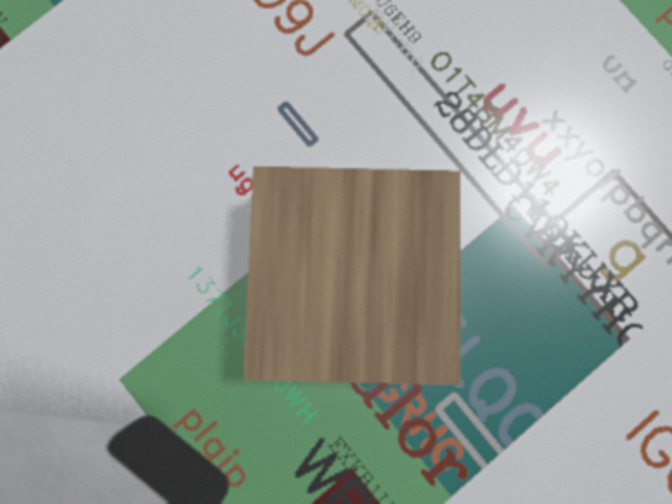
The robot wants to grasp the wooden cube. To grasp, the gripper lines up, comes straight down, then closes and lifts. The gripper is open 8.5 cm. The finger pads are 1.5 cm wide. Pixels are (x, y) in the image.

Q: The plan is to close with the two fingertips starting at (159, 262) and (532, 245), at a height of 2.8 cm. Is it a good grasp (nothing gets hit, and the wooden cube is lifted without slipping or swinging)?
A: Yes
